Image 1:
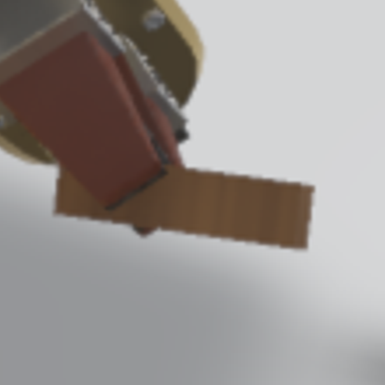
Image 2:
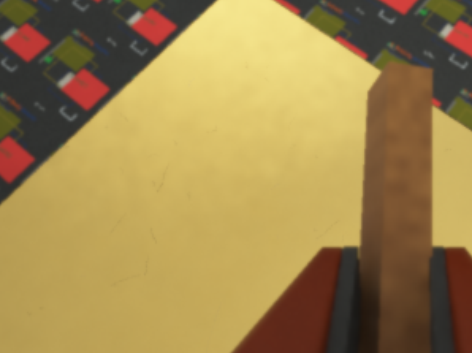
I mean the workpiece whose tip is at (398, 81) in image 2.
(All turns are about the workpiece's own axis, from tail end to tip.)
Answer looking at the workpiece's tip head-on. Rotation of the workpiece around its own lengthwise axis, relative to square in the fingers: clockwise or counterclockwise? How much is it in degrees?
18.7° counterclockwise

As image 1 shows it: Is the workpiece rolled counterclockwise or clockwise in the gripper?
counterclockwise

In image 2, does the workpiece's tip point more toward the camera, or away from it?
away

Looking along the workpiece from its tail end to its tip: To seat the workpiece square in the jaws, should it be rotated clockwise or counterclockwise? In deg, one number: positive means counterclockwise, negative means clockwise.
18.7
